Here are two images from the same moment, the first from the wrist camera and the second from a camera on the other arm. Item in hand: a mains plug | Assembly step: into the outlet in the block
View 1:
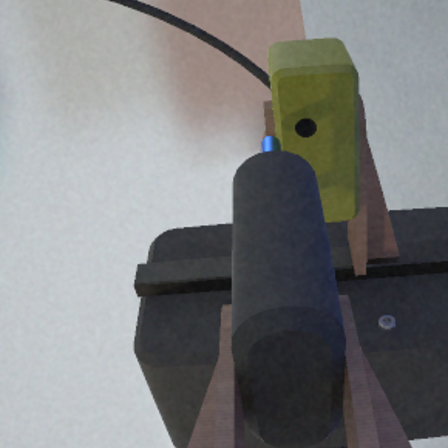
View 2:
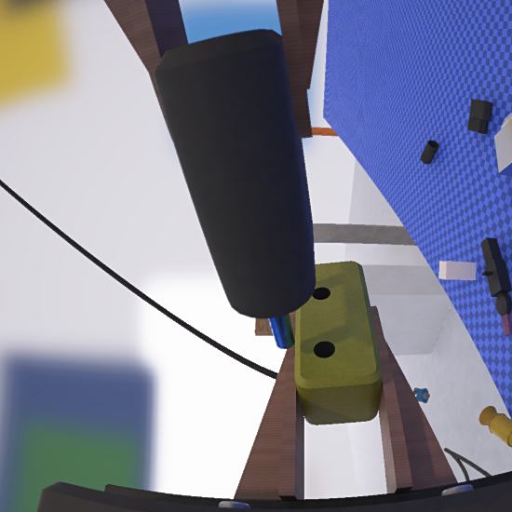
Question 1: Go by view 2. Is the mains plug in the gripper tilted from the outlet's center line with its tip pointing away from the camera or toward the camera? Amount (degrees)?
away, 1°
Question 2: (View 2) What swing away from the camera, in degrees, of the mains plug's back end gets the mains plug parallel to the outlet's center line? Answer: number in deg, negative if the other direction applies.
1
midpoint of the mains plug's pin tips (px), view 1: (274, 178)
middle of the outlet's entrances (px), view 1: (308, 163)
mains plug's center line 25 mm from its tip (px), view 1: (280, 249)
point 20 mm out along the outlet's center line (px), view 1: (316, 213)
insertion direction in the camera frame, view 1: [0.03, -0.68, 0.73]
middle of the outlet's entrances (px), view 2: (322, 319)
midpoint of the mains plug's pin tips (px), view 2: (286, 311)
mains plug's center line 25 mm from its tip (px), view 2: (267, 222)
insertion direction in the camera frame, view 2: [0.15, 0.72, 0.68]
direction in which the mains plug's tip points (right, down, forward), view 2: [0.14, 0.70, 0.70]
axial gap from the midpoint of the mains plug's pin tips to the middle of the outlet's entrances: 4.4 mm
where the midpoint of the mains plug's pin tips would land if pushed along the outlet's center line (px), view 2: (289, 324)
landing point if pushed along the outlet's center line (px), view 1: (273, 168)
